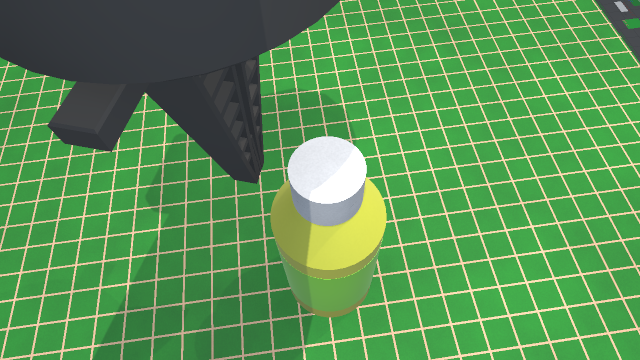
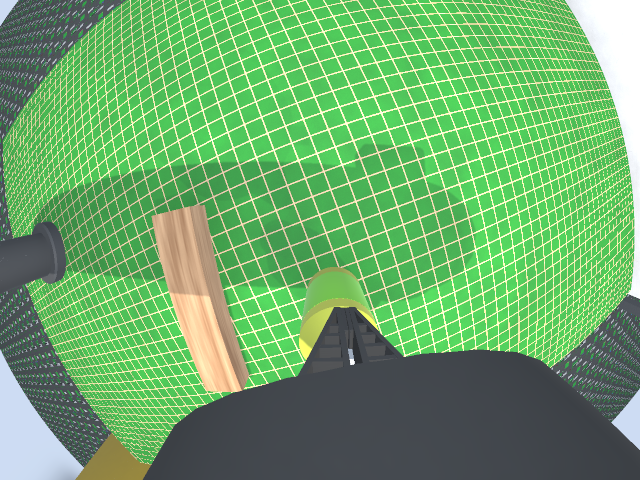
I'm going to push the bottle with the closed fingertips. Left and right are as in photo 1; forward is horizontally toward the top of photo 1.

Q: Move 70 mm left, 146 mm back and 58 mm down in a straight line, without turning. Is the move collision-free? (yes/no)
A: yes
